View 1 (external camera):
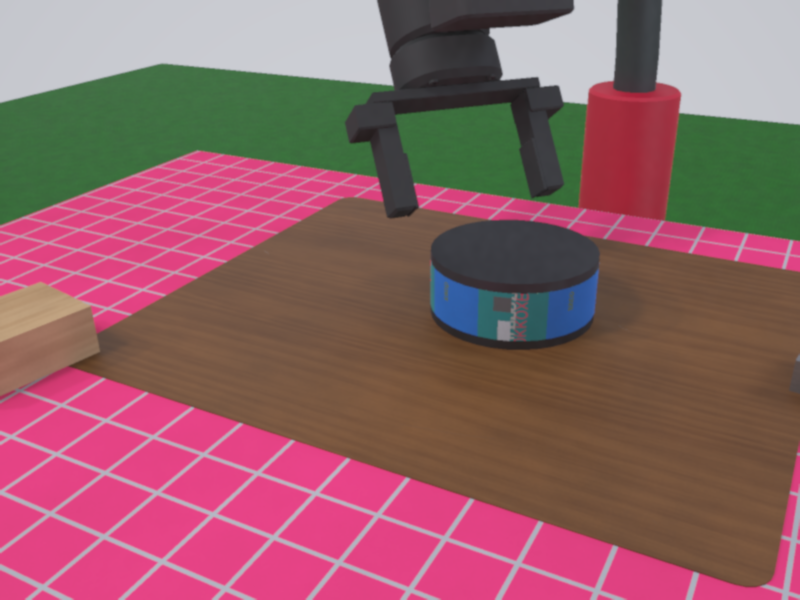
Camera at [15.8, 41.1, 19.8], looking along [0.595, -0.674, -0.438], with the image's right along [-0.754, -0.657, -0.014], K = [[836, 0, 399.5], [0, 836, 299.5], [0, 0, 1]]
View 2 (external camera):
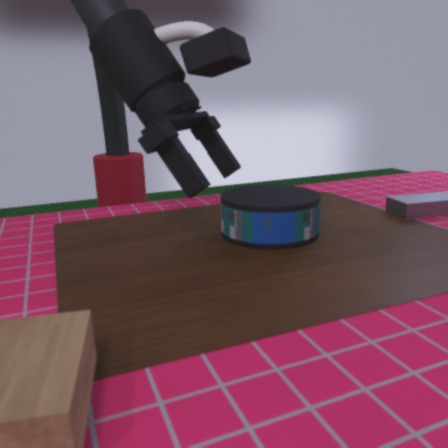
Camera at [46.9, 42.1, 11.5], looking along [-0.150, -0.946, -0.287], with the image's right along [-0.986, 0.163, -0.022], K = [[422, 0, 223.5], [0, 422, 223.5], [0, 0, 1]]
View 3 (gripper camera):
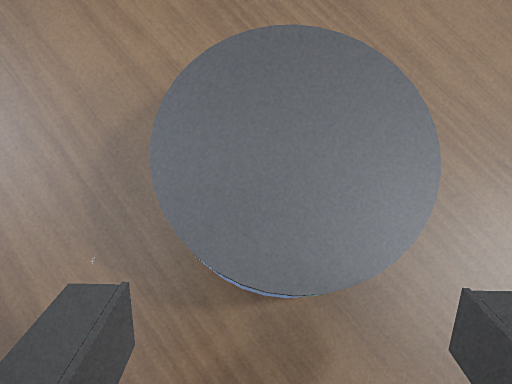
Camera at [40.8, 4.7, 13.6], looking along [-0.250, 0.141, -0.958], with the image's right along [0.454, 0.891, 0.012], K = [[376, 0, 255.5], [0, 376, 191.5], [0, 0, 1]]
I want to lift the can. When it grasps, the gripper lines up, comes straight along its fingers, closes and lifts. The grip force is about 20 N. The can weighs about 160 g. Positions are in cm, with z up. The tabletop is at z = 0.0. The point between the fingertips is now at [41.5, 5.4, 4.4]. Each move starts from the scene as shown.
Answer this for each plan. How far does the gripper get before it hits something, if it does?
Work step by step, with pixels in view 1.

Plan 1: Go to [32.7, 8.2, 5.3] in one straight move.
Path of the gripper's tip: [477, 203] to [595, 239]
Height above the table: 4.4 cm to 5.3 cm
Nothing is in the way.
Answer: All the way

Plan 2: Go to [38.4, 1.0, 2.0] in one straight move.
Path of the gripper's tip: [477, 203] to [565, 233]
Height above the table: 4.4 cm to 2.0 cm
After 2.8 cm, a finger hits the can at [461, 225].
Answer: About 2.8 cm

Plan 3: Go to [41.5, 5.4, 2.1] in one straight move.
Path of the gripper's tip: [477, 203] to [476, 241]
Height above the table: 4.4 cm to 2.1 cm
Nothing is in the way.
Answer: All the way
